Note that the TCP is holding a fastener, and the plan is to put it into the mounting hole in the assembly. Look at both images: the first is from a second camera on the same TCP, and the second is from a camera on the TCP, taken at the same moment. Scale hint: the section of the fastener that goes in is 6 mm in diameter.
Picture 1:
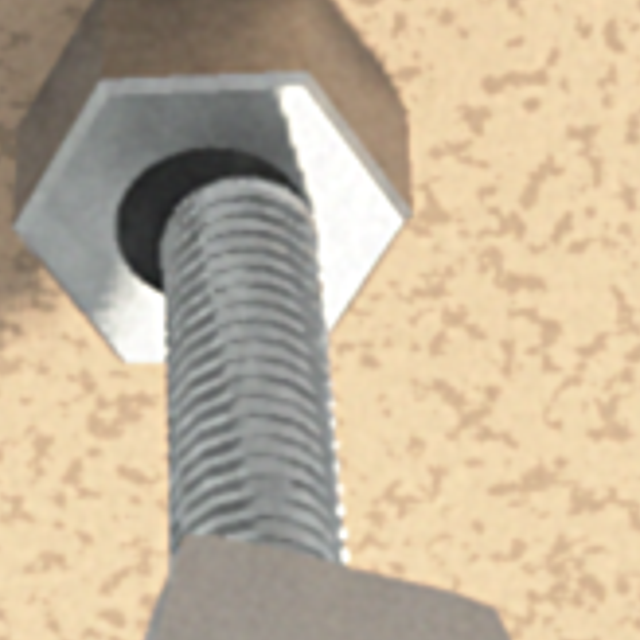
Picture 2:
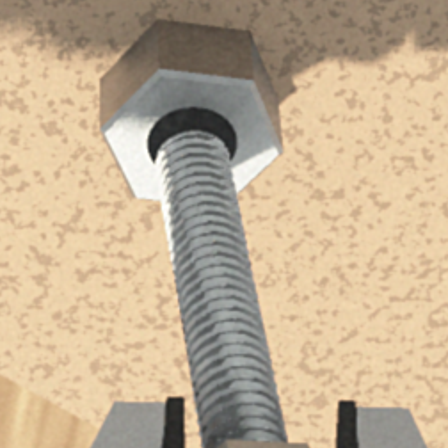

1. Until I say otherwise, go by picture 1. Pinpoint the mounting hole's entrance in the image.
(212, 228)
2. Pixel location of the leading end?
(242, 242)
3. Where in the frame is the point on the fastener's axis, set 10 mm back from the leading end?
(249, 391)
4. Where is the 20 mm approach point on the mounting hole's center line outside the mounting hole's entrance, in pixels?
(210, 580)
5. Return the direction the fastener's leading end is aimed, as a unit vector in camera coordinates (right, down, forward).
[0.02, -0.60, 0.80]
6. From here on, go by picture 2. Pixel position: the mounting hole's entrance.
(192, 143)
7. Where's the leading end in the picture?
(191, 158)
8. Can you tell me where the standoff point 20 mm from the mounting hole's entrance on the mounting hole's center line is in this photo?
(199, 316)
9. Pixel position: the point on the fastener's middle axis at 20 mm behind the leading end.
(223, 329)
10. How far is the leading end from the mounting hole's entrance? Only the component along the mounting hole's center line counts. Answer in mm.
0.4 mm
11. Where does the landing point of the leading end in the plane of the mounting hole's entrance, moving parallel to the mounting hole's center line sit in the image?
(191, 155)
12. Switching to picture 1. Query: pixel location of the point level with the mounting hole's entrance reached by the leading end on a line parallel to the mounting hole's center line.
(241, 236)
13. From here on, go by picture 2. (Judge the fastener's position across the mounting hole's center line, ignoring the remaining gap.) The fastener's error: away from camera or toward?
Away from the camera.
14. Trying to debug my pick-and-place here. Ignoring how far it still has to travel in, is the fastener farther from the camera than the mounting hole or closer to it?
Farther
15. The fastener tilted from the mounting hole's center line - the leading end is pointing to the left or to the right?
Left
